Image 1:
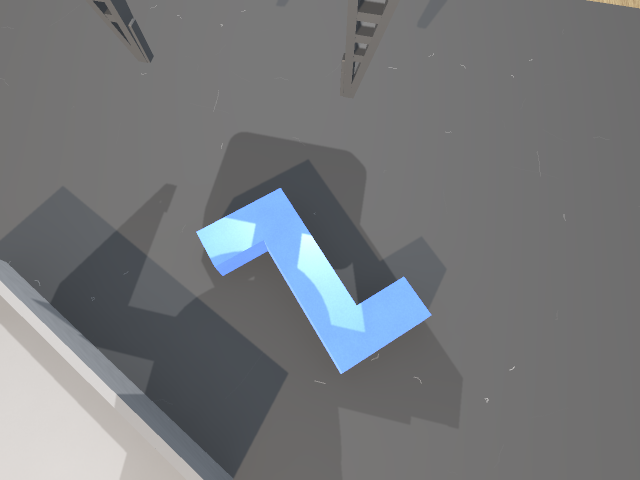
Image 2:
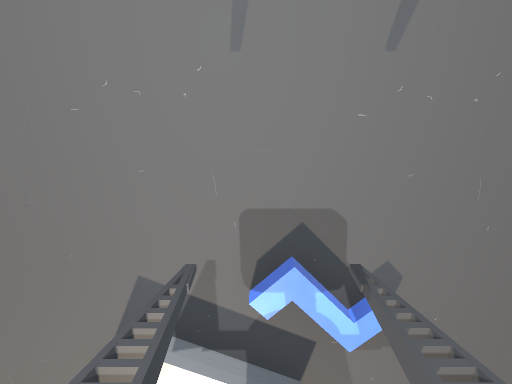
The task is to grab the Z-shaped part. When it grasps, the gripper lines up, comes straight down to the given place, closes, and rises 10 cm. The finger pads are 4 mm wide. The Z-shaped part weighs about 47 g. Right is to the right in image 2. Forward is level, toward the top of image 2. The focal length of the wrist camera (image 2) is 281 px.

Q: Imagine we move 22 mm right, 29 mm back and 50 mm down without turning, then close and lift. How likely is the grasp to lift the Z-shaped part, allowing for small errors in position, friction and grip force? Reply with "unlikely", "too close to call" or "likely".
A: unlikely

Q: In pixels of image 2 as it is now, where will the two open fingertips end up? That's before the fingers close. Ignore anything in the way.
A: (239, 263) and (352, 263)
